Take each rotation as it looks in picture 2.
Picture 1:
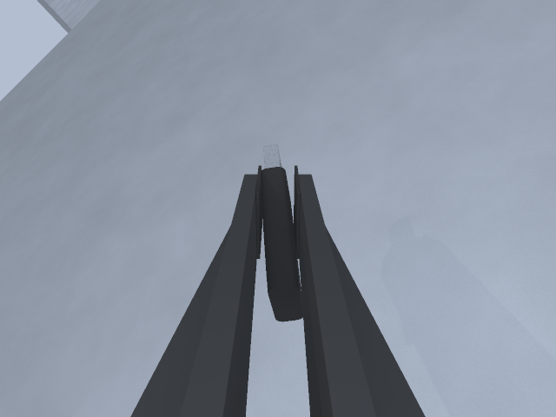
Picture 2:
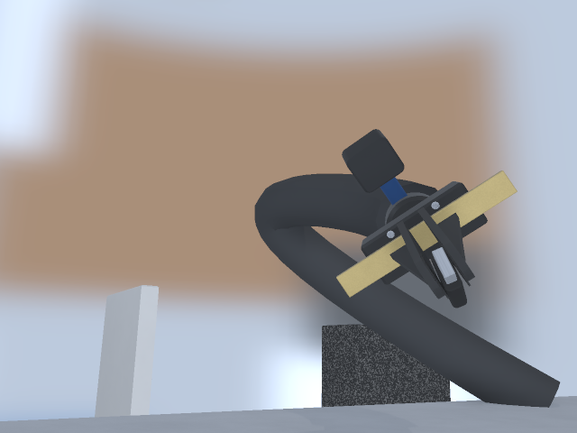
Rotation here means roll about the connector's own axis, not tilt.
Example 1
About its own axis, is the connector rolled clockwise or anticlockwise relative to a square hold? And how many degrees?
7° clockwise
